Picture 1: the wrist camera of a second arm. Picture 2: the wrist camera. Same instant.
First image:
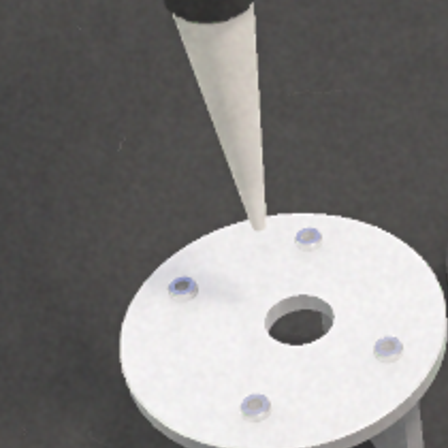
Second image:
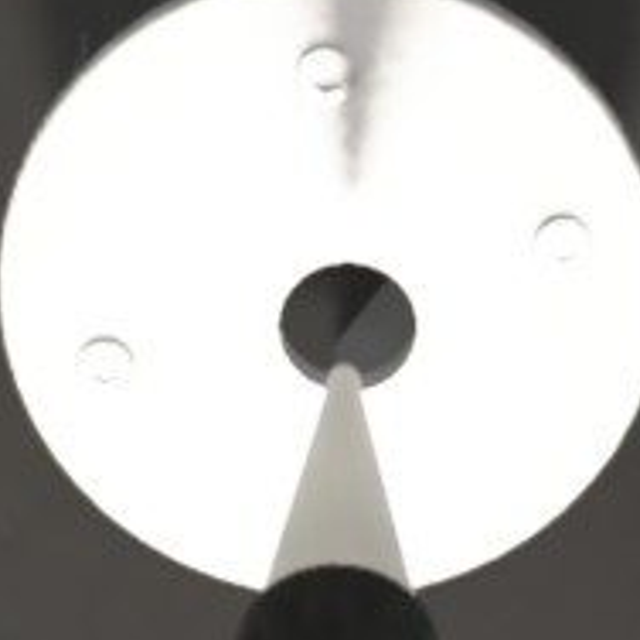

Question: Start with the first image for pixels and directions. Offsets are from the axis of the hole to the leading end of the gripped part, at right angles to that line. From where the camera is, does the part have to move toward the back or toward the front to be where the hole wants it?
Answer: front

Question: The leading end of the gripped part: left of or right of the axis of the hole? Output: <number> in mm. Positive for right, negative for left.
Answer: -3
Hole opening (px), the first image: (299, 319)
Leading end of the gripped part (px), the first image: (259, 226)
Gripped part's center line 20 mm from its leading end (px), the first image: (237, 124)
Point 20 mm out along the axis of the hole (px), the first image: (282, 231)
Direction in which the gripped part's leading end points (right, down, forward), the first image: [0.00, 0.67, 0.74]
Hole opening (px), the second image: (347, 327)
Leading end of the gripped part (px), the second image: (343, 378)
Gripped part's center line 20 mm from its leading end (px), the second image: (340, 496)
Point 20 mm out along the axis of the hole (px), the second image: (345, 430)
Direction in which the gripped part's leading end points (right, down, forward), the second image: [-0.01, -0.44, 0.90]
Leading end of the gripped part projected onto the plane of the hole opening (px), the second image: (346, 280)
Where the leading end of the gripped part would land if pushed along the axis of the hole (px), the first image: (277, 313)

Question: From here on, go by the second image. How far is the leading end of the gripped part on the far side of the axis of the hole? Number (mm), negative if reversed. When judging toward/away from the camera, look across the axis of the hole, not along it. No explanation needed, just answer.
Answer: -4

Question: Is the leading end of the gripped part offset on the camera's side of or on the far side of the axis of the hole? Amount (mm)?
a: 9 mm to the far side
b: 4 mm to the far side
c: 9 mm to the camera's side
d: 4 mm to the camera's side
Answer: d
